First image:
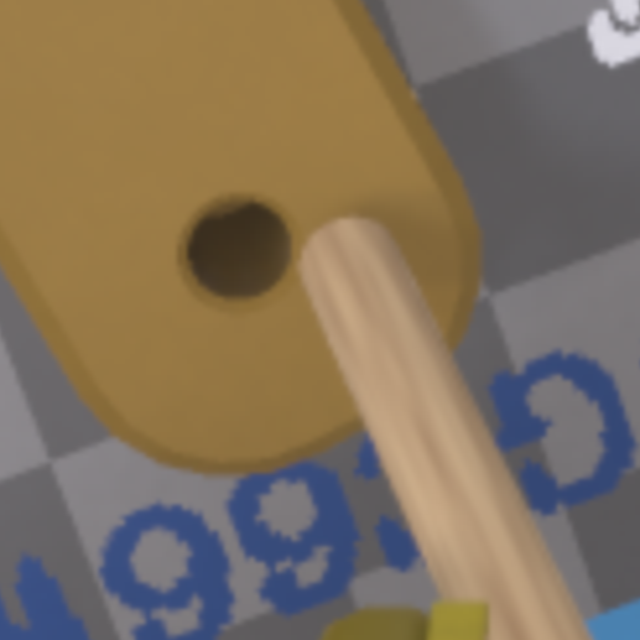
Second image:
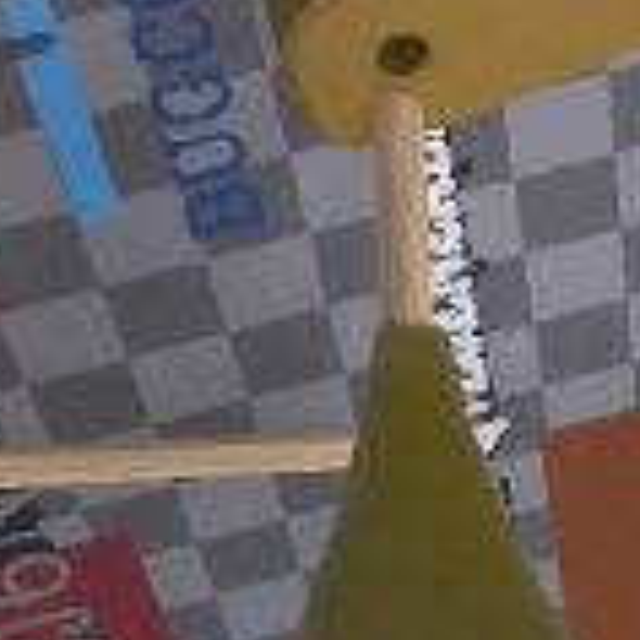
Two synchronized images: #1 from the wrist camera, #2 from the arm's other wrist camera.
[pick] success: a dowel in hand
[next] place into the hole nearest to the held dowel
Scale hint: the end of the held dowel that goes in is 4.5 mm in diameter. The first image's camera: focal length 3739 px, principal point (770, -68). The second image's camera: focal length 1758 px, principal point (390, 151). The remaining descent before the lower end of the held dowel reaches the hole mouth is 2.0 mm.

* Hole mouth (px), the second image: (403, 58)
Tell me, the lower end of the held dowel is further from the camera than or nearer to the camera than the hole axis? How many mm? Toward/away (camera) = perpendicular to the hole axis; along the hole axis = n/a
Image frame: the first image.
Further, 1.5 mm
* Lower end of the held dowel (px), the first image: (349, 262)
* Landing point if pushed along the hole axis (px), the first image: (344, 249)
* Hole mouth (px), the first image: (241, 253)
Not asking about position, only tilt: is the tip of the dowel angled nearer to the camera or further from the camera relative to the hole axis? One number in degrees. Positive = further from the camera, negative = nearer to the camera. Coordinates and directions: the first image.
-11.4
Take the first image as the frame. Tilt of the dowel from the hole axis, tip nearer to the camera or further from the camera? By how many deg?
Nearer, 11.4°
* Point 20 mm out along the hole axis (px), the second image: (456, 201)
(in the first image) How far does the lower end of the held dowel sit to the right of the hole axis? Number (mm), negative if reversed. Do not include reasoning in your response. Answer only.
4.4
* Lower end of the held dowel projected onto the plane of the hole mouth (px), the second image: (393, 100)
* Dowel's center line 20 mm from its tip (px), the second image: (404, 275)
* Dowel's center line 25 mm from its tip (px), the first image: (478, 540)
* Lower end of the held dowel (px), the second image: (398, 113)
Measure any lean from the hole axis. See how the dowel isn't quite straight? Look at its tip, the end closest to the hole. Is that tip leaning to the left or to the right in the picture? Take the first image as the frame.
Left
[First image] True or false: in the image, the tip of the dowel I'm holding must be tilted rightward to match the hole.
True
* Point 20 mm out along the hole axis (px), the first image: (282, 389)
